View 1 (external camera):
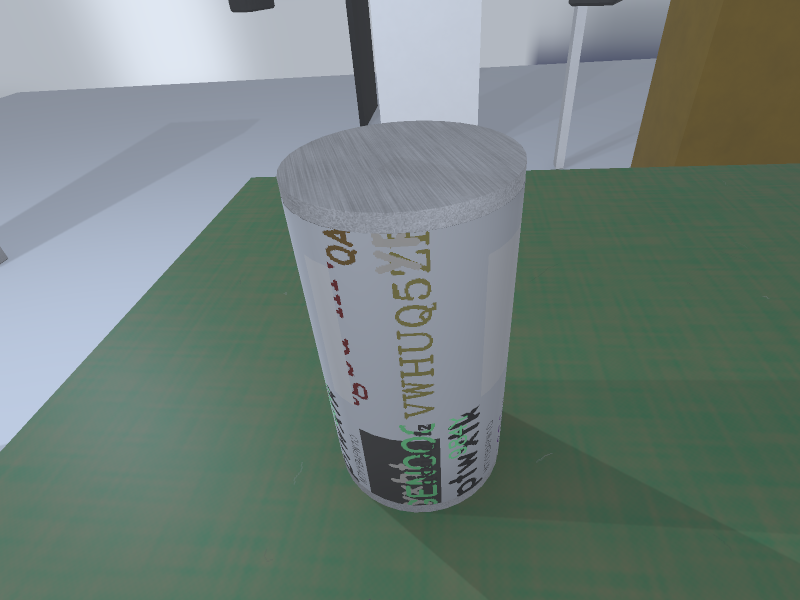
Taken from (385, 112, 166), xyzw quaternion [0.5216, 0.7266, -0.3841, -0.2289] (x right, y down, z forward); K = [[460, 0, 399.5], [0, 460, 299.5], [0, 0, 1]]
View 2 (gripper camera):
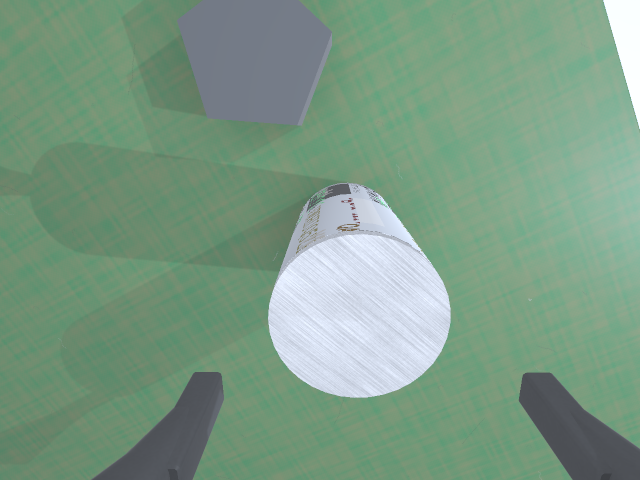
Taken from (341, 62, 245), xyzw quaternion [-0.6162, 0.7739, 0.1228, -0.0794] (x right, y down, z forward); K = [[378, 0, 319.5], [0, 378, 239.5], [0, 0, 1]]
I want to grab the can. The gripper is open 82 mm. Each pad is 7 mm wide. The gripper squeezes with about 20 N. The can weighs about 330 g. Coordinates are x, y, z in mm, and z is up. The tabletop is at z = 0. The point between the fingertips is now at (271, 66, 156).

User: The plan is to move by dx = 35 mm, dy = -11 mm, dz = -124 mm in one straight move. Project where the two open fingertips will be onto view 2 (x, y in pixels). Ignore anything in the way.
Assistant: (283, 187) and (429, 185)

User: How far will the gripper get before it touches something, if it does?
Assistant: About 95 mm

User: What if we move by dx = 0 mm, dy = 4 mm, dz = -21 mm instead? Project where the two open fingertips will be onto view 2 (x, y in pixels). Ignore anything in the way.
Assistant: (229, 346) and (476, 346)

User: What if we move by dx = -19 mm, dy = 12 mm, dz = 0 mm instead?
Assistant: (205, 446) and (483, 449)
